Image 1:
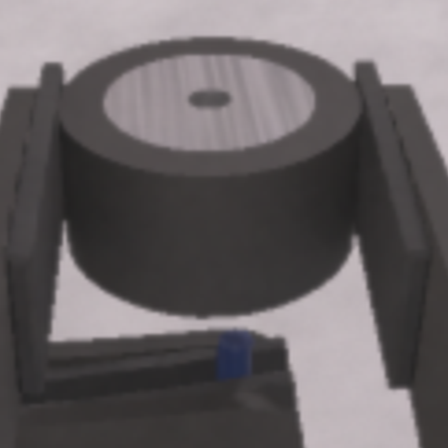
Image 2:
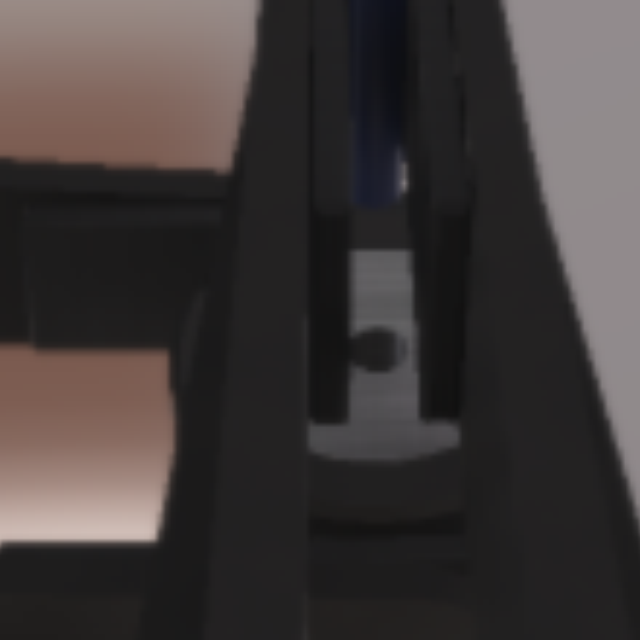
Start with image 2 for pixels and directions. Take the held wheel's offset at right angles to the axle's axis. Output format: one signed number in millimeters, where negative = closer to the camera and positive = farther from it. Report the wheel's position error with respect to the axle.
-2.8
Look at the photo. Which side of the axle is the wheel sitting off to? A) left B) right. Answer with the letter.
B
